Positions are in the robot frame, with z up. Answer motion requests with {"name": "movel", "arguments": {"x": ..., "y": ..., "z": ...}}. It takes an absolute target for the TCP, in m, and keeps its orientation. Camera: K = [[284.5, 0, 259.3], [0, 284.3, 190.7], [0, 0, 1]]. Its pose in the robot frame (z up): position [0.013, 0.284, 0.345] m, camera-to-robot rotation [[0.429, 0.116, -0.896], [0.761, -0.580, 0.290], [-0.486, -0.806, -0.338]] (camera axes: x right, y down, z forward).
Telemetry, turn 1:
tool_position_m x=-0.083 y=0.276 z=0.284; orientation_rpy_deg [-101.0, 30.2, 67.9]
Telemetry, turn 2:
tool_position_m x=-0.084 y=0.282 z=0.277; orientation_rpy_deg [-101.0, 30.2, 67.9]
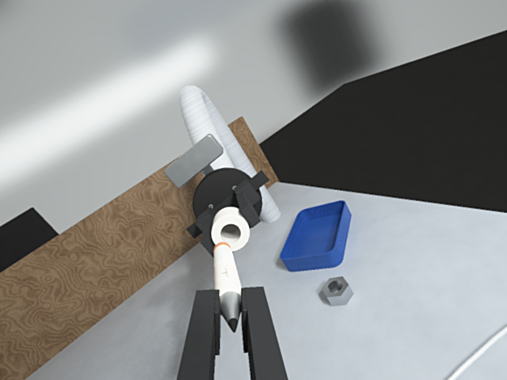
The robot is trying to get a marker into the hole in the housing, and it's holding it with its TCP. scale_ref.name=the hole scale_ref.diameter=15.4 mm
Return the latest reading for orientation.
[-101.0, 30.2, 67.9]
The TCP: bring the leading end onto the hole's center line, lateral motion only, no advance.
{"name": "movel", "arguments": {"x": -0.082, "y": 0.290, "z": 0.279}}
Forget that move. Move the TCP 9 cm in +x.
{"name": "movel", "arguments": {"x": 0.006, "y": 0.282, "z": 0.277}}
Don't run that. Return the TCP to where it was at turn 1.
{"name": "movel", "arguments": {"x": -0.083, "y": 0.276, "z": 0.284}}
